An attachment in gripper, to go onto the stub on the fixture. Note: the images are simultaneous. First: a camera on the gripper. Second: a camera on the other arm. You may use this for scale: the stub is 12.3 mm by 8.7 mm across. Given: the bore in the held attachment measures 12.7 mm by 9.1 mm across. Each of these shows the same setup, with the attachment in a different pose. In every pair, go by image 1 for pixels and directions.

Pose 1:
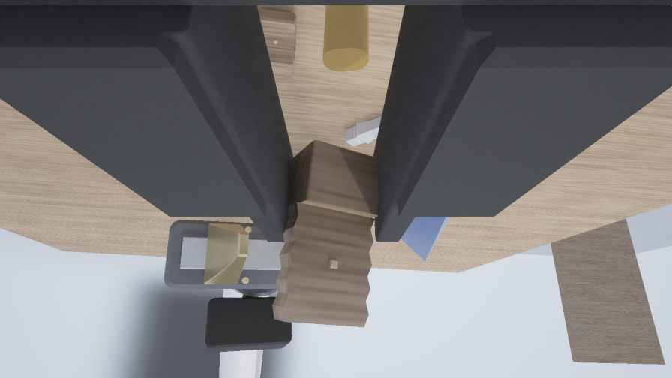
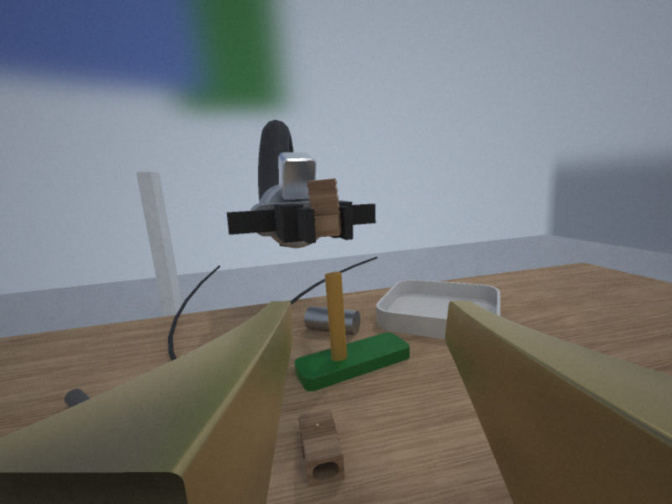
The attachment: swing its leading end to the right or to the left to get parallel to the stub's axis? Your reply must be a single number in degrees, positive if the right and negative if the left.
-4
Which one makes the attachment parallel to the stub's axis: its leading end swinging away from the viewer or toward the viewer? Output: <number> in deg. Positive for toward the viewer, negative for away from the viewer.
-4
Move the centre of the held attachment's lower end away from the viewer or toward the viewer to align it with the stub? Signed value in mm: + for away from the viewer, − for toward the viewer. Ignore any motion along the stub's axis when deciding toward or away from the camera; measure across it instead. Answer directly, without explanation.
-0.6
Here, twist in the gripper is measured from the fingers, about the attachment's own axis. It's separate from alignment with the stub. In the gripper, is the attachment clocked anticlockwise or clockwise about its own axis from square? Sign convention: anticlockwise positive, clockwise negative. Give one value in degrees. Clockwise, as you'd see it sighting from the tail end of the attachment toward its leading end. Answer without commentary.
-26
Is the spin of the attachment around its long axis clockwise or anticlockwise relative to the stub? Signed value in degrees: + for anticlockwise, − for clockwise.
-33
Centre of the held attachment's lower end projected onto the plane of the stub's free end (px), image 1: (339, 61)

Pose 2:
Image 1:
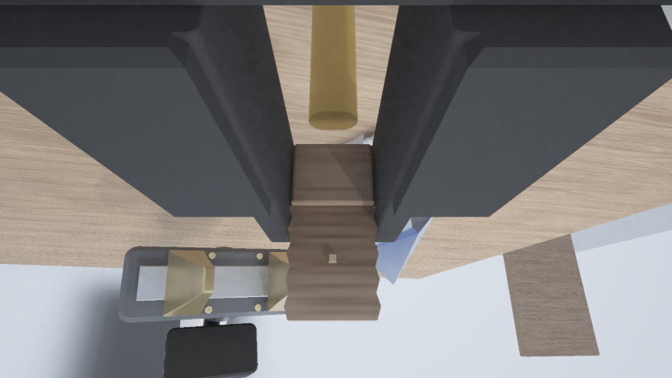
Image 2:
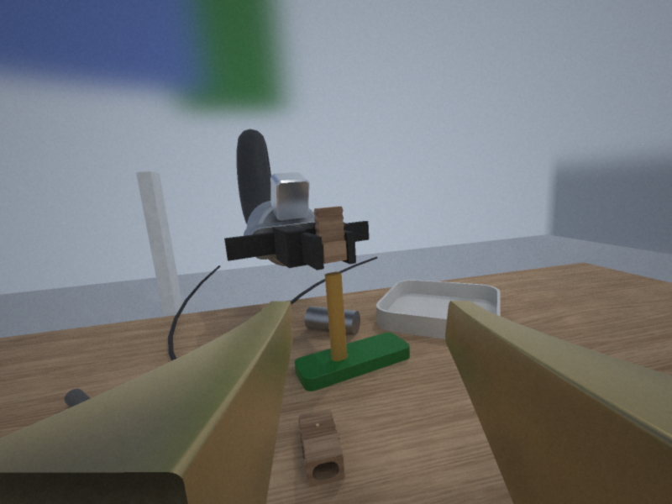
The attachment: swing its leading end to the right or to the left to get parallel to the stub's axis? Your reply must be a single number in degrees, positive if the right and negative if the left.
0
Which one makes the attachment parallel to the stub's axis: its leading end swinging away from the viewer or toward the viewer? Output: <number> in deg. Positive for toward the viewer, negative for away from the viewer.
0
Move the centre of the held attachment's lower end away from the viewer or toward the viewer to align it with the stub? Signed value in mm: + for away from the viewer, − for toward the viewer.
0.0
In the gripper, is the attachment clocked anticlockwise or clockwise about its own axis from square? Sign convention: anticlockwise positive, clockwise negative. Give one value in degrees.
0
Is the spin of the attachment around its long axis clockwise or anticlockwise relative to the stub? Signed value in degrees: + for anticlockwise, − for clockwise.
0
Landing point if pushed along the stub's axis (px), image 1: (333, 121)

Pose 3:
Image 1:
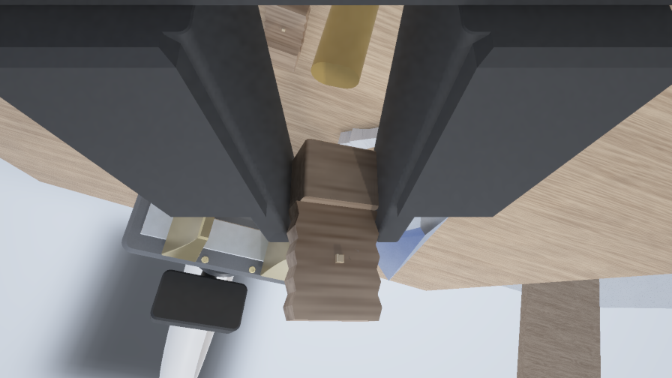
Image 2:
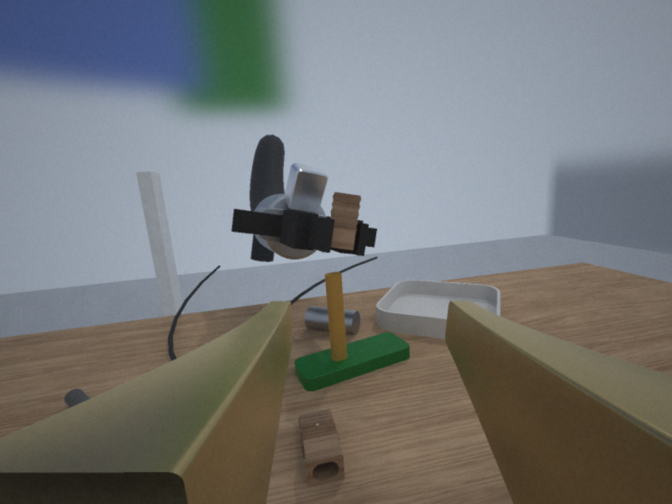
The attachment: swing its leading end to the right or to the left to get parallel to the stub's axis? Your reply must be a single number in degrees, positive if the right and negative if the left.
13
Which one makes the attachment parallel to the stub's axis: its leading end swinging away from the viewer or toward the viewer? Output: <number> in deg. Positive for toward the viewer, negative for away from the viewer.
3
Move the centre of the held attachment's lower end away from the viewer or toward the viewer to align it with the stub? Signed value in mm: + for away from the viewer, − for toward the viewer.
-4.7
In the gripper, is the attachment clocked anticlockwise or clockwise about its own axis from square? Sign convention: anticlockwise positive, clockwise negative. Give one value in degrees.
-21
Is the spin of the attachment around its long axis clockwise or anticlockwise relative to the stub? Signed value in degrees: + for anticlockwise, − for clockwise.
-21
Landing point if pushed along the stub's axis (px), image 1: (350, 92)

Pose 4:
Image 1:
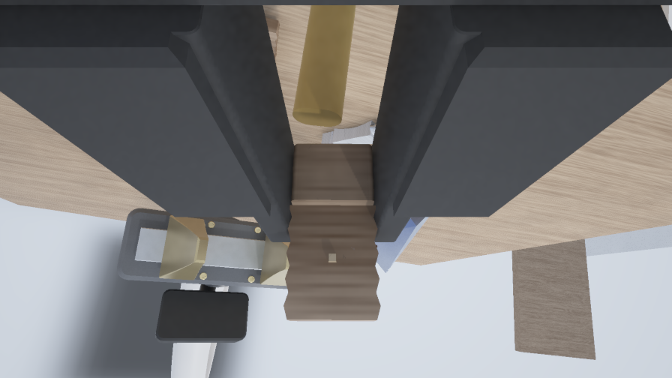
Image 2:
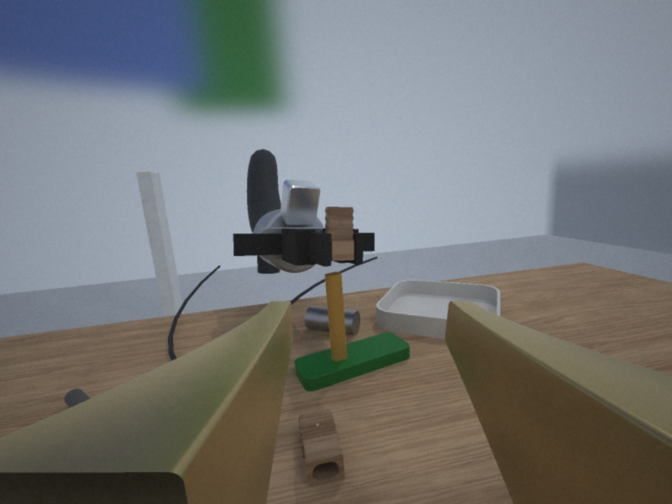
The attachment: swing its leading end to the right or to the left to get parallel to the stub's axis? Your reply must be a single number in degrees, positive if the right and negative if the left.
6
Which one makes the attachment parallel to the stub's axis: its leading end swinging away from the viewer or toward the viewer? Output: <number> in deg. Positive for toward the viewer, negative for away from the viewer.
5
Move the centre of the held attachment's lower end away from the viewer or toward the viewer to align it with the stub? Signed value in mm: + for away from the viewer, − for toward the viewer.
-0.3
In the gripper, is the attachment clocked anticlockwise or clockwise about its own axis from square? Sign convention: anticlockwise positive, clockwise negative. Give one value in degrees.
0
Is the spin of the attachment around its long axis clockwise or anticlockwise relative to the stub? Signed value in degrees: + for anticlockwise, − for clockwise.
0
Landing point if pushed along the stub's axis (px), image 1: (337, 121)
